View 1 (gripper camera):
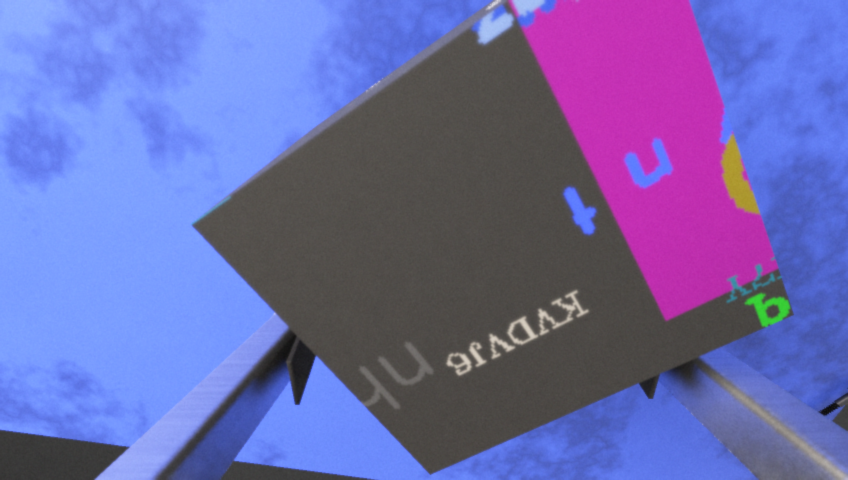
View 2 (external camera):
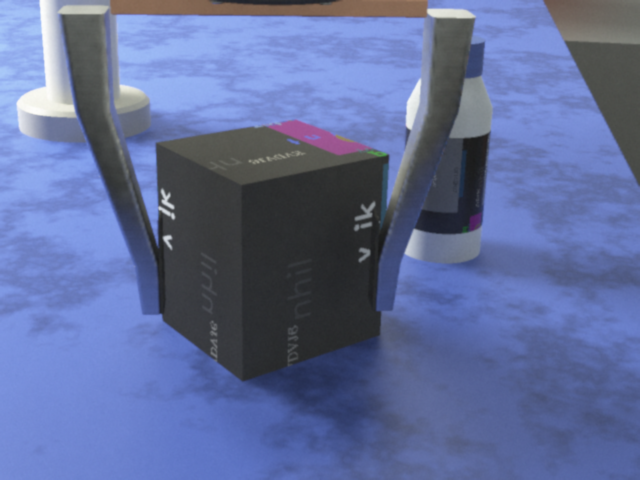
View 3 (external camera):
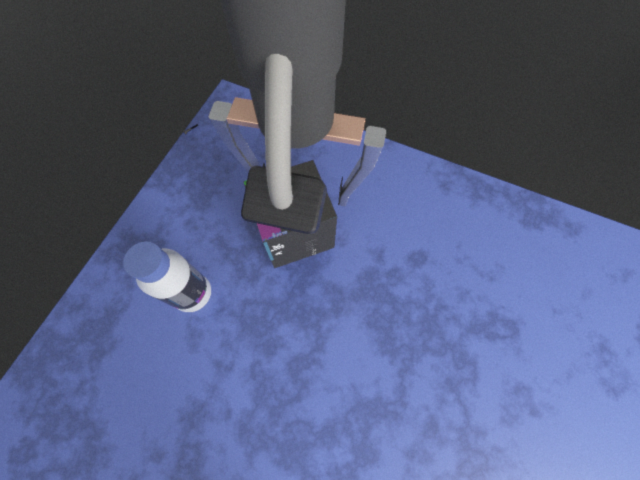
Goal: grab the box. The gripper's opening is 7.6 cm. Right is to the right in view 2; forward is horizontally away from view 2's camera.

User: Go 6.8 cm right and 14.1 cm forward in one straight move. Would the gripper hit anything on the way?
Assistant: Yes
